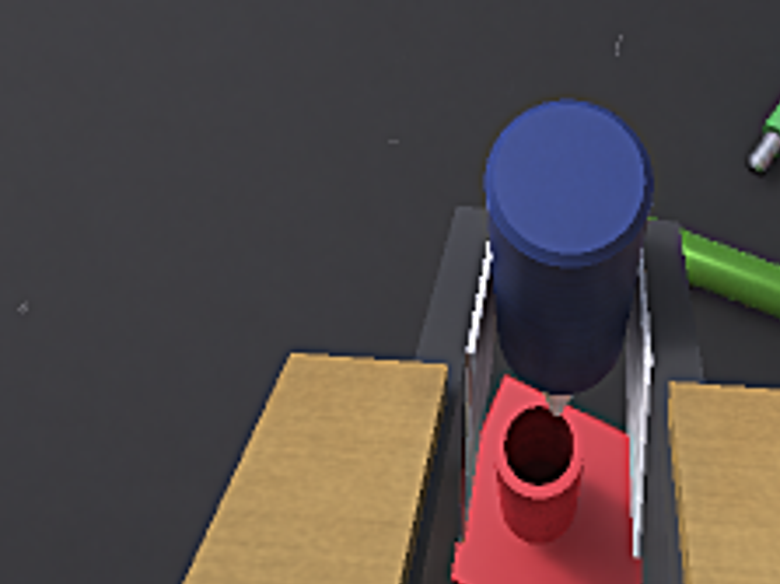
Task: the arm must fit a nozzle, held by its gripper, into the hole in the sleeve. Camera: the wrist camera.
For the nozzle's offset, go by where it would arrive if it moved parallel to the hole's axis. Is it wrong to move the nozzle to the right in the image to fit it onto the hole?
Yes
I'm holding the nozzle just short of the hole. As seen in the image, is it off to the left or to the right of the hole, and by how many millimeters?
To the right, 2.9 mm
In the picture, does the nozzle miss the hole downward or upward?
It misses upward in the picture.
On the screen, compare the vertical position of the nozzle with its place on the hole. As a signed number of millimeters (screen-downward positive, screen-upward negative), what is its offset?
-2.2 mm
